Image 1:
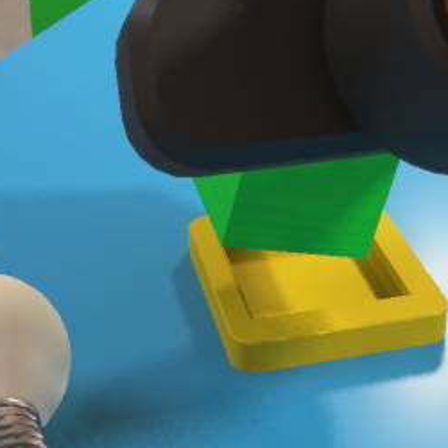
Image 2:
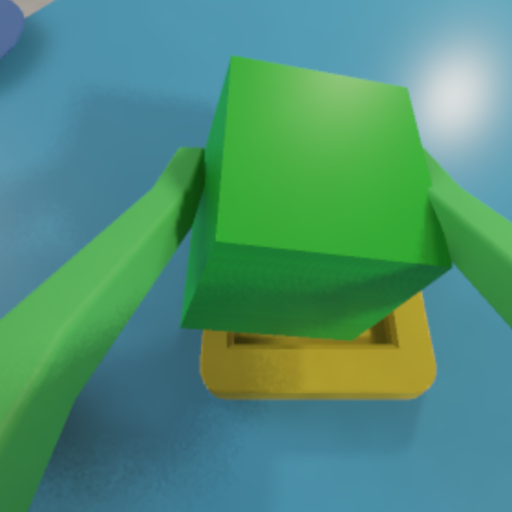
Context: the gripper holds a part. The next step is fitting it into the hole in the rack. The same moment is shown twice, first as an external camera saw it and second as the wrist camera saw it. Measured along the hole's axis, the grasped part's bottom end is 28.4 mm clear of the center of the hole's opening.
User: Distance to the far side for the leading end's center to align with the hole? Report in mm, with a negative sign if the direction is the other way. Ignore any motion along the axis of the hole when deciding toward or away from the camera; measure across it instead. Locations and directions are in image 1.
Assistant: 10.4
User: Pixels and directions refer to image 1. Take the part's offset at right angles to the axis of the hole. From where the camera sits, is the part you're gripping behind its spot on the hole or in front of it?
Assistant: In front
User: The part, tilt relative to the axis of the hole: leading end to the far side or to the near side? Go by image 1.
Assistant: Near side
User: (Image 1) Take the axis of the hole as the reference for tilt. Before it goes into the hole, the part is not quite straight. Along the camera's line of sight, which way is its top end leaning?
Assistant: Away from the camera
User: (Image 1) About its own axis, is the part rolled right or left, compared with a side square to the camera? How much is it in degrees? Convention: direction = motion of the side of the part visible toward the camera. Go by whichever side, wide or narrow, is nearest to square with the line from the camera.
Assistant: Right, 24°
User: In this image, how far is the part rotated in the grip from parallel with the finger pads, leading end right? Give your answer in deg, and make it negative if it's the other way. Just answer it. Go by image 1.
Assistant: -15
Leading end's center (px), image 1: (273, 212)
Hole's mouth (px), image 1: (307, 260)
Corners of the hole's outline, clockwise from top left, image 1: (218, 230), (352, 212), (404, 292), (254, 315)
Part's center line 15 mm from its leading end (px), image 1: (284, 178)
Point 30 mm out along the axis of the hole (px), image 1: (309, 196)
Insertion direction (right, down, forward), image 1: [0.00, 0.91, 0.42]
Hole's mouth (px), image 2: (308, 262)
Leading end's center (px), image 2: (269, 248)
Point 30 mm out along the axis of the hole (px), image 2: (313, 230)
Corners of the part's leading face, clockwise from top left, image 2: (199, 168), (336, 187), (352, 341), (179, 328)
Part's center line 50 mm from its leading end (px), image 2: (312, 178)
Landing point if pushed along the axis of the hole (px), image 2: (269, 276)
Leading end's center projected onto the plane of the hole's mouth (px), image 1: (273, 274)
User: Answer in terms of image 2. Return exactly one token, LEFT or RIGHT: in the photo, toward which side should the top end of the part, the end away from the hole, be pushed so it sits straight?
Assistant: LEFT
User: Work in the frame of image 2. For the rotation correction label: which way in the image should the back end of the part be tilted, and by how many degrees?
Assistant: Left, 15°
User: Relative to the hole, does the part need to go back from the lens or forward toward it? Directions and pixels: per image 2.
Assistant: Back from the lens, 7.2 mm.
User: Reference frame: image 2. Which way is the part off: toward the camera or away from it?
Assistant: Toward the camera, 7.2 mm.
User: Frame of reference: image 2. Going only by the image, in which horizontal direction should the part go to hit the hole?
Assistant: Rightward
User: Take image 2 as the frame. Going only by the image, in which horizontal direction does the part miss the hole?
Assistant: Leftward
